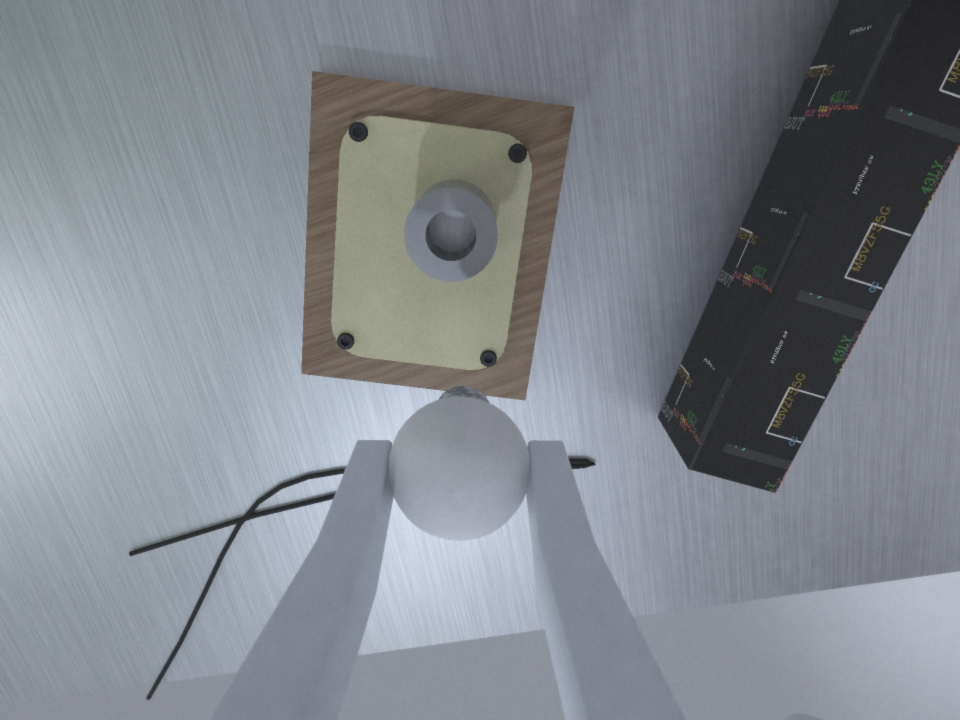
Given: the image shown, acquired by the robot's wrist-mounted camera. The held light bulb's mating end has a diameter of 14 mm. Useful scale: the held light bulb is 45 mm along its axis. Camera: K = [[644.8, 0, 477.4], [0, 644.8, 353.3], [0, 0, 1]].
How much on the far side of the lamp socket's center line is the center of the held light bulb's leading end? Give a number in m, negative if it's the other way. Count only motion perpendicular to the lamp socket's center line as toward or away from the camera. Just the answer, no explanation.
0.0354
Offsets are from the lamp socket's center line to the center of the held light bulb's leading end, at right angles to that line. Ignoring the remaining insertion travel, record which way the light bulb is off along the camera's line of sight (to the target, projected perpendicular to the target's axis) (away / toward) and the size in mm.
Away, 35.4 mm
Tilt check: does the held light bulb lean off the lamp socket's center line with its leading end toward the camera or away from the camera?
Away
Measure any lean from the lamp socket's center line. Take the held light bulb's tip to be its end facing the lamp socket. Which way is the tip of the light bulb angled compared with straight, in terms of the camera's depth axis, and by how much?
Away from the camera, 4°
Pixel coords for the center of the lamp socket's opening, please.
(450, 236)
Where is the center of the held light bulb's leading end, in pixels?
(463, 410)
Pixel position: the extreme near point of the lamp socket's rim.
(453, 210)
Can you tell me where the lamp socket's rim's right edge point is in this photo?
(476, 239)
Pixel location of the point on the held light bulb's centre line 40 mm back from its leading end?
(458, 489)
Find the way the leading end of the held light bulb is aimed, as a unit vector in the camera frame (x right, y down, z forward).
[0.00, -0.28, 0.96]
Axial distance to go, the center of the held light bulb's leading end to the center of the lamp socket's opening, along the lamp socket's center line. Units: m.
Hard to tell from nearly end-on: probably 0.0230 to 0.0430 m. A side view would help.
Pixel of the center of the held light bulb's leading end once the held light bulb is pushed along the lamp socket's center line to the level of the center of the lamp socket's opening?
(466, 356)
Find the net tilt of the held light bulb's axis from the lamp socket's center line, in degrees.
4°
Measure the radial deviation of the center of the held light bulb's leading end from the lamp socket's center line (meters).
0.0364 m
